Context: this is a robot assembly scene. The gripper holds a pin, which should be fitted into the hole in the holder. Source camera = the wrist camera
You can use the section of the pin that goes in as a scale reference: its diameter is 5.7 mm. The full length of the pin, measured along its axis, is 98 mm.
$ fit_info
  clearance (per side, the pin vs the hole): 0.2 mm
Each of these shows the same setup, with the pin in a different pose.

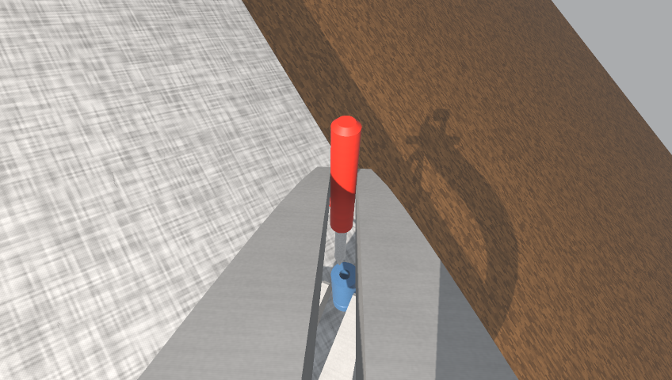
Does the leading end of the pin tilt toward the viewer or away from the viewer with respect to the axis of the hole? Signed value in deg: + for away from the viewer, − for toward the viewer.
0.1
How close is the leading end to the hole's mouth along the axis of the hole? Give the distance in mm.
8 mm

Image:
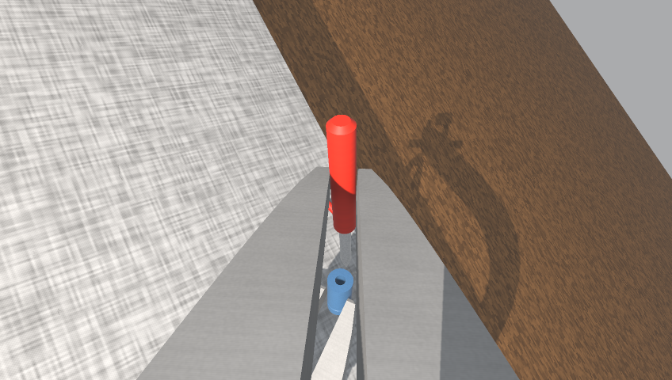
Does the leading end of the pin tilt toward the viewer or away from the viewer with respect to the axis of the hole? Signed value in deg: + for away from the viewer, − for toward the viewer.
-0.8
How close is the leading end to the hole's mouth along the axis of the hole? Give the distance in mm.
20 mm

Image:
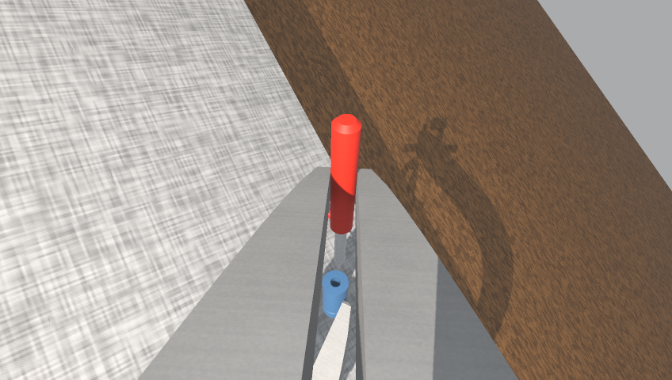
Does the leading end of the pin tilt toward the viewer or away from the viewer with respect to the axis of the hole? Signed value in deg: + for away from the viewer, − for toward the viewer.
-0.9
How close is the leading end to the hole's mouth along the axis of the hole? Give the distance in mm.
18 mm

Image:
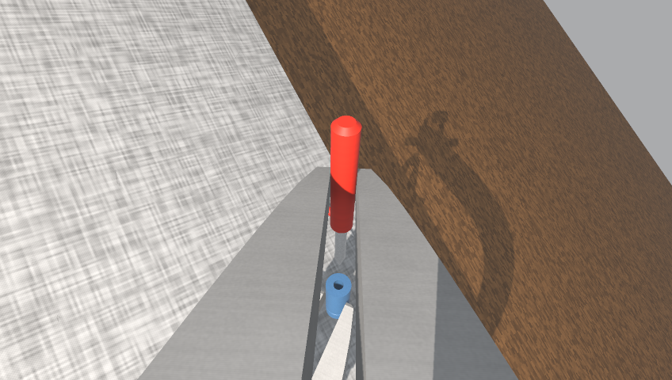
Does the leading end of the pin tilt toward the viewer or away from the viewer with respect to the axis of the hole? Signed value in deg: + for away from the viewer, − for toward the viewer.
0.0
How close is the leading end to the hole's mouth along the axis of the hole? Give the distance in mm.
25 mm

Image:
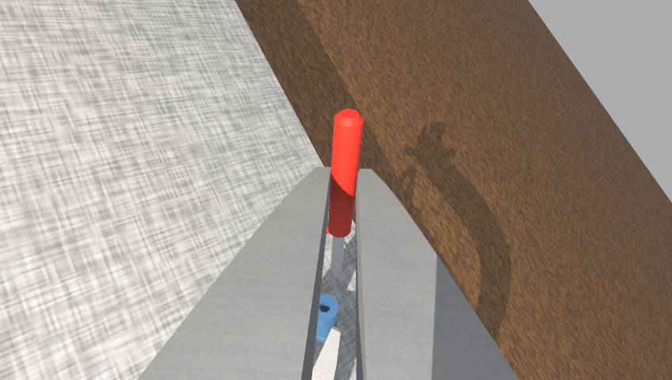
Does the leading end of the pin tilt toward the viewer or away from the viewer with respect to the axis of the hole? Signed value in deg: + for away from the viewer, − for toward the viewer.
-5.6
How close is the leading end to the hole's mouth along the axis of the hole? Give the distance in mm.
21 mm
